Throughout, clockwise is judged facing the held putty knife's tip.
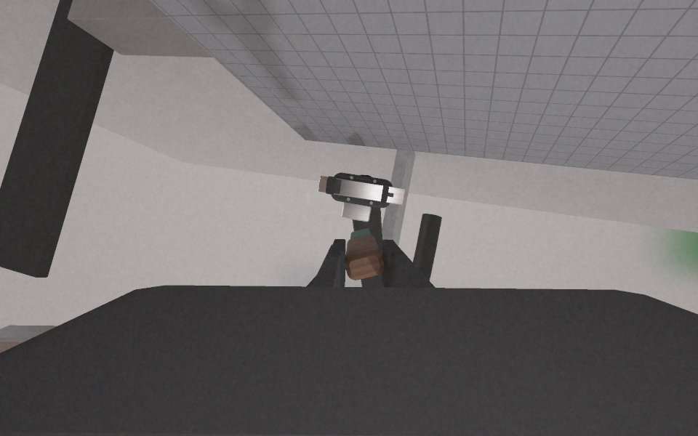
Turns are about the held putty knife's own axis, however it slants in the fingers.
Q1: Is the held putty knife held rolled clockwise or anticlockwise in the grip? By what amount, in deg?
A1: 15 degrees clockwise
